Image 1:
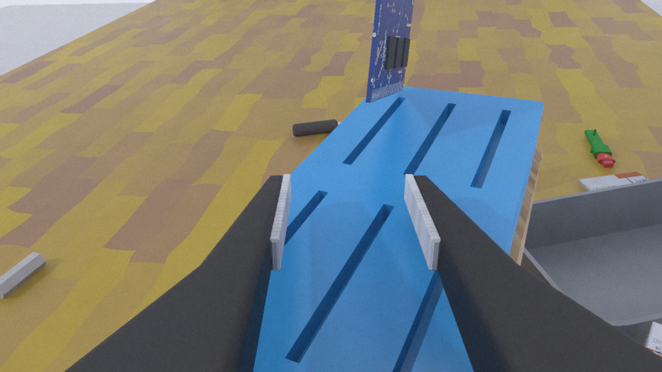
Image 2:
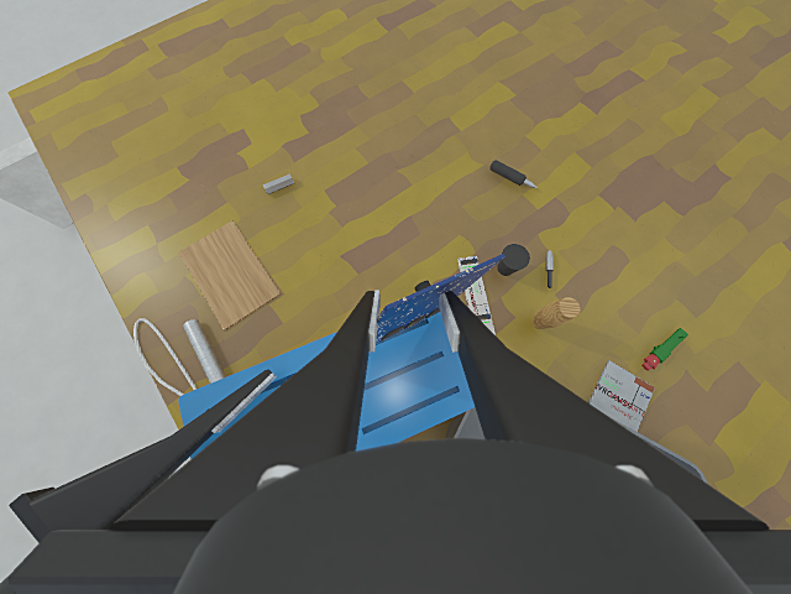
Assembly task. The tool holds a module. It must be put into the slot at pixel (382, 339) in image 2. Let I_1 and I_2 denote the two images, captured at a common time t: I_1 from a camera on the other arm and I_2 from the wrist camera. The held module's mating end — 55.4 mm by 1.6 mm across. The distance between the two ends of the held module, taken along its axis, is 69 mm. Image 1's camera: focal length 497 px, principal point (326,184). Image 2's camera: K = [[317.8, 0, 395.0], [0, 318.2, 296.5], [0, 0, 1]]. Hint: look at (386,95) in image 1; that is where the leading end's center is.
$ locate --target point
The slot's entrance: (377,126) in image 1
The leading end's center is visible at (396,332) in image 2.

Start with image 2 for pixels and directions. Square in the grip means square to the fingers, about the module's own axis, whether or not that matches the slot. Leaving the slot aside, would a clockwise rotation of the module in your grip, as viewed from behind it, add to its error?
No
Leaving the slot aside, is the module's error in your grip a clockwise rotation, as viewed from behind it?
No
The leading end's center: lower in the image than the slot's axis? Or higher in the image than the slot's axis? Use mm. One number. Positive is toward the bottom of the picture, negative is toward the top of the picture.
-2.4
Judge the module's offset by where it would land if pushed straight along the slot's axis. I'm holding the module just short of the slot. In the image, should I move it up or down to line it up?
down
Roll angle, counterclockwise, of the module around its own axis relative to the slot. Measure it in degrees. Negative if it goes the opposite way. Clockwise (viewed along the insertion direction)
6
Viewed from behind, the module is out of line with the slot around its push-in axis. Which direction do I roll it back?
Clockwise
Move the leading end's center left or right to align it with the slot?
Left
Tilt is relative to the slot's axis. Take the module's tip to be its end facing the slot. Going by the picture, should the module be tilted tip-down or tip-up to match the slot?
tip-up
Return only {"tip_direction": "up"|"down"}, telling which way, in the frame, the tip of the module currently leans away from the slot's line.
{"tip_direction": "down"}
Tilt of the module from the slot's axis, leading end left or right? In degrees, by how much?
17° left
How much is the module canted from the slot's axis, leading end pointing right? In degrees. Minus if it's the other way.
-17
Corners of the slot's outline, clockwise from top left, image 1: (398,97), (405,98), (351,164), (341,163)
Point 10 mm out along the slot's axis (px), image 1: (377,101)
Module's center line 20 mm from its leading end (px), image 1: (393,39)
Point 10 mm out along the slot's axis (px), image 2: (382,336)
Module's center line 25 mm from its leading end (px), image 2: (411,317)
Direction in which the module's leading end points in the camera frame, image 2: [-0.29, 0.38, 0.88]
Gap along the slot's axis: 9.2 mm
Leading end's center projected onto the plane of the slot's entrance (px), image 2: (396,335)
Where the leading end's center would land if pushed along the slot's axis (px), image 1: (386,118)
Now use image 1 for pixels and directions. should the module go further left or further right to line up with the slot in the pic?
further left
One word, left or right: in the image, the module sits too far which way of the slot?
right
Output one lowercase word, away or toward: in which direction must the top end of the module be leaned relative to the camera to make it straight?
toward
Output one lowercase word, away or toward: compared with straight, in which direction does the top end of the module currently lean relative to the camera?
away
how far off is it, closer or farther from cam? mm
farther, 7.3 mm
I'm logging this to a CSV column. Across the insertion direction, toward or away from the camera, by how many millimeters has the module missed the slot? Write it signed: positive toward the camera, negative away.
-7.3
